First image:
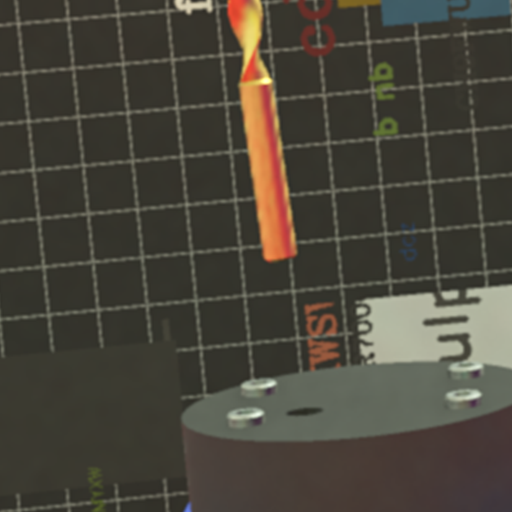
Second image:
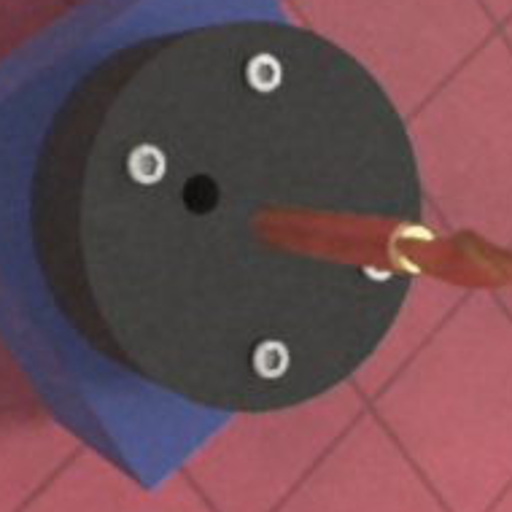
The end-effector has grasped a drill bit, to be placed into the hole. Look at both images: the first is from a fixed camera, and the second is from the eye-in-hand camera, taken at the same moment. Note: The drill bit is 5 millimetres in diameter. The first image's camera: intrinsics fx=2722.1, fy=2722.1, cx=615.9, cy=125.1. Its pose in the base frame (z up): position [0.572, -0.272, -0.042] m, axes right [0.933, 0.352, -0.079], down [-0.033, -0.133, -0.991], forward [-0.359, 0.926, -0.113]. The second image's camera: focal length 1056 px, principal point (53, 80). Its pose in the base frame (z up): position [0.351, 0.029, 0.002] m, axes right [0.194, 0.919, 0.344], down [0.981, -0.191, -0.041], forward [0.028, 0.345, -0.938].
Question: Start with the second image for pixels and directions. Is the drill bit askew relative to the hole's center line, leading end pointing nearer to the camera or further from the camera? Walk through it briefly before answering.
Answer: If it were straight, the drill bit would be seen about 32° from end-on
It's seen about 28° from end-on
Its tail end leans 32 - 28 = 4° nearer to the camera, so its leading end points further from the camera
So: Further

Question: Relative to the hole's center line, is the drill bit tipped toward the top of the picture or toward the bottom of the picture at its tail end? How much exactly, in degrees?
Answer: 0°

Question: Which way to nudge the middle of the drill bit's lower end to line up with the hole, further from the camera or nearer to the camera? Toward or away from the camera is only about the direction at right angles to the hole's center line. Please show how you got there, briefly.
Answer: The second image: leading end at (269, 225), hole at (200, 194)
The first image: leading end at (280, 258), hole at (304, 411)
Let g be the gap along the axis, d the offset away from the second image's camera, and s the offset downward in the second image
s ≈ 2.6 mm
In the second image it looks 8.1 mm out along the axis: 0.47 g + 0.88 d - 0.02 s = 8.1
In the first image it looks 23.4 mm out along the axis: 0.98 g + 0.14 d - 0.15 s = 23.4
Solving: g = 24.8 mm, d = -4.0 mm
So: Further

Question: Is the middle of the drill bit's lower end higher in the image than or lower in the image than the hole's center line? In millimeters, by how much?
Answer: Lower, 2.6 mm
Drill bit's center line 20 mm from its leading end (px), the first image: (262, 129)
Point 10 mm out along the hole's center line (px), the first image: (298, 348)
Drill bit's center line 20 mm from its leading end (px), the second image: (367, 241)
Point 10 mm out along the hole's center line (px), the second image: (237, 198)
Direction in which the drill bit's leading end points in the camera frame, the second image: [-0.28, 0.05, 0.96]
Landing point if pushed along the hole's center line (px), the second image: (171, 209)
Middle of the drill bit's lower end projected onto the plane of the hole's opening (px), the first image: (295, 419)
